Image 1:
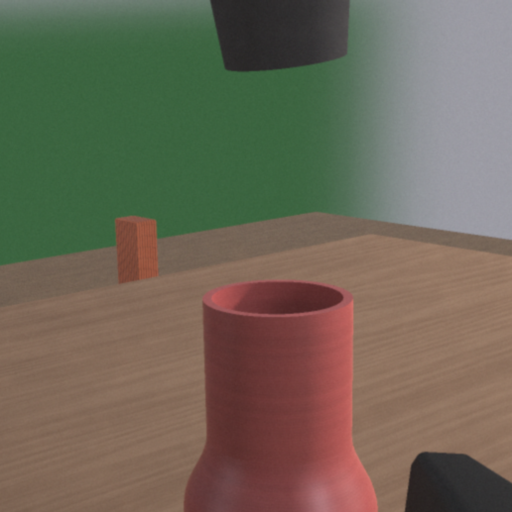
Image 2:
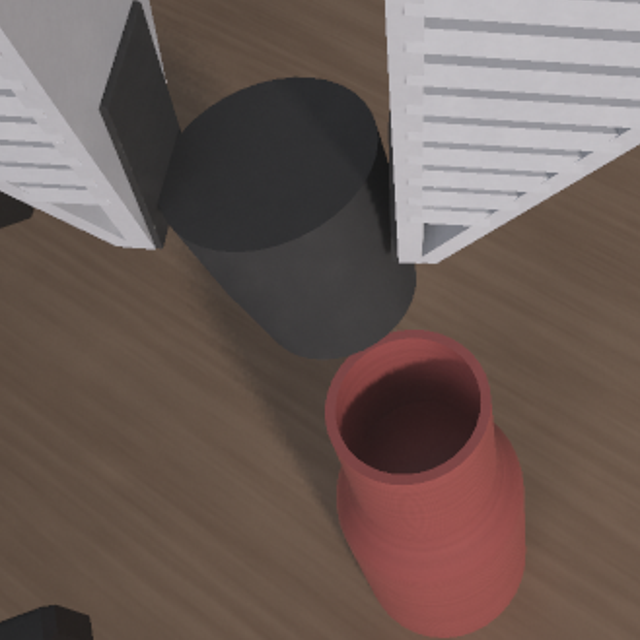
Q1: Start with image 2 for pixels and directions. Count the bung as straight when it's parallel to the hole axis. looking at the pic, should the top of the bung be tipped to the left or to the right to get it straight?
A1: right
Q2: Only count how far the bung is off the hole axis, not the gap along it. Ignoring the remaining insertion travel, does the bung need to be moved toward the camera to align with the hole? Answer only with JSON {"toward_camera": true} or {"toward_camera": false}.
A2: {"toward_camera": false}
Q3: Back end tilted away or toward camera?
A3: away
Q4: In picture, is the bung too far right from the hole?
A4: No
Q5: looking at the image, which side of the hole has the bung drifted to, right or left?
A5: left
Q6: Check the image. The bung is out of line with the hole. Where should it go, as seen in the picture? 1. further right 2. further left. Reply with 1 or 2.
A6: 1
